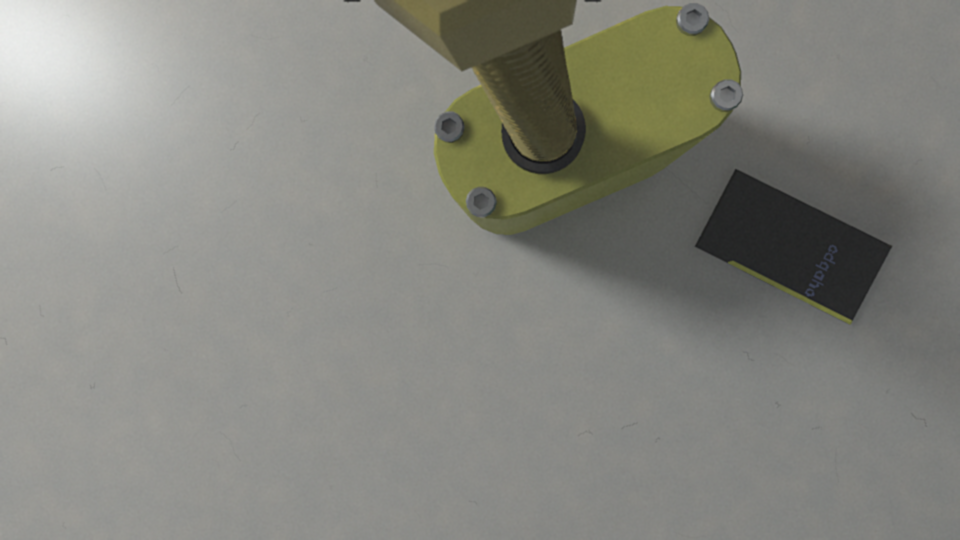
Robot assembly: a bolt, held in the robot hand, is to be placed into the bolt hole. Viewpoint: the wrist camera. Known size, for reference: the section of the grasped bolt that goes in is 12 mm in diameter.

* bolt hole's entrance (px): [543, 129]
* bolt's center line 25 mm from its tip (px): [528, 86]
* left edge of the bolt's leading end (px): [513, 131]
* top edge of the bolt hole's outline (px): [543, 94]
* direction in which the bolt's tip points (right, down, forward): [0.20, 0.05, 0.98]
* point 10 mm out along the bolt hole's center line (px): [545, 117]
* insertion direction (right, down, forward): [0.07, 0.01, 1.00]
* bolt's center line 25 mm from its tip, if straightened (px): [550, 93]
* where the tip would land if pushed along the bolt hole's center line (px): [543, 135]
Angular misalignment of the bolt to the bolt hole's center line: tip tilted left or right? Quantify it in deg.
7.3 degrees right
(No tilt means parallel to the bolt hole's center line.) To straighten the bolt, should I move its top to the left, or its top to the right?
Top to the right
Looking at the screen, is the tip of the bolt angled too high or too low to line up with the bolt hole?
Too low
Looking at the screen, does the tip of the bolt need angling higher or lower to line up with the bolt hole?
Higher
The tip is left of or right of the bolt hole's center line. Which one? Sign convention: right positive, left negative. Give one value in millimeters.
+0.1
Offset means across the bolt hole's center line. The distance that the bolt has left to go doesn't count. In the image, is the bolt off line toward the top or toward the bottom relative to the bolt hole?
Toward the bottom
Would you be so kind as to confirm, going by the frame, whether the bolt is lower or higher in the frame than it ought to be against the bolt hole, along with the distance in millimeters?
Lower, 1.0 mm
